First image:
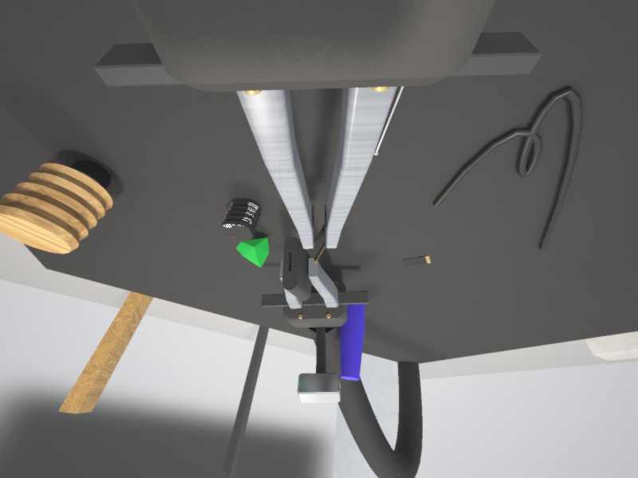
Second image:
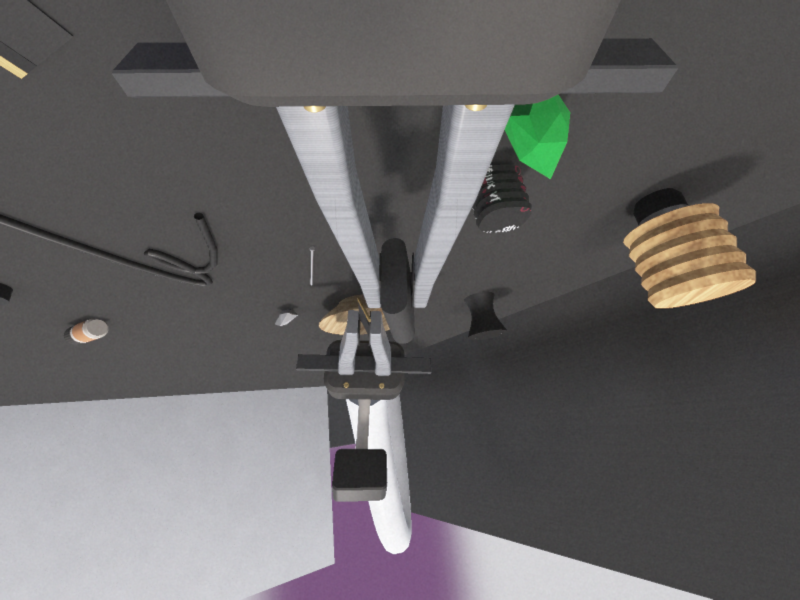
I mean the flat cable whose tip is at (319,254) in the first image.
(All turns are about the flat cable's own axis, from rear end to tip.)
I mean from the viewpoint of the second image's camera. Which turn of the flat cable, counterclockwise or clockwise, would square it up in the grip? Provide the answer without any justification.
clockwise
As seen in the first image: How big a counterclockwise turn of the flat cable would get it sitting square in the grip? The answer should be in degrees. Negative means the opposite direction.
28
